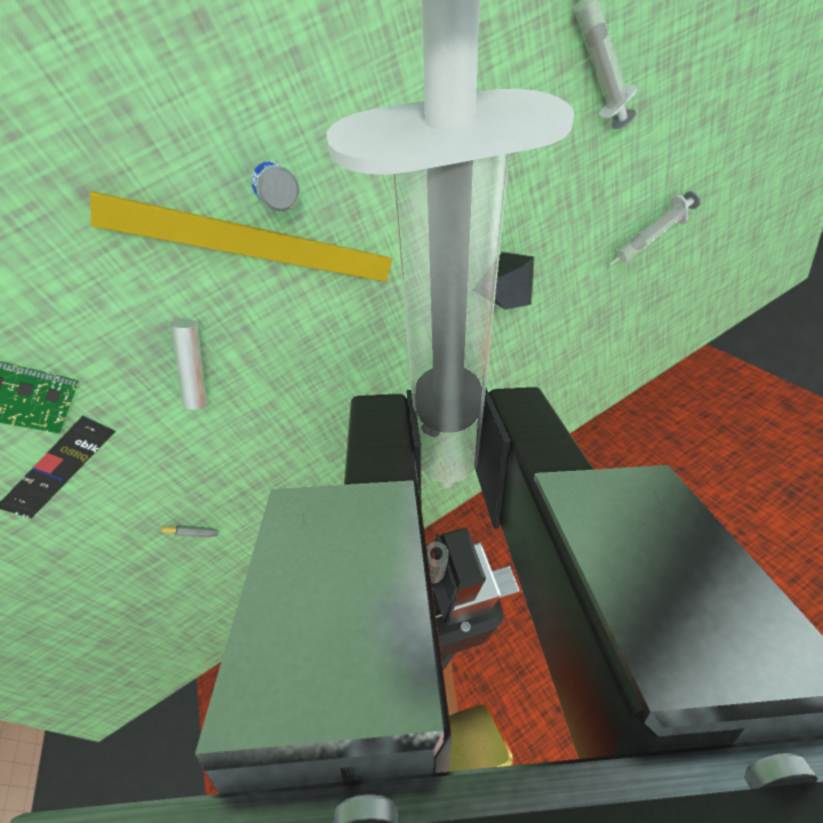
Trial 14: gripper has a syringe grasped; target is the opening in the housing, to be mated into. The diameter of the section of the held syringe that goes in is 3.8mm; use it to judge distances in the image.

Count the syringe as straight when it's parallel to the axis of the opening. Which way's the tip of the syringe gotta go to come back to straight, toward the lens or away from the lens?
Away
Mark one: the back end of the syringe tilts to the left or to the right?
left
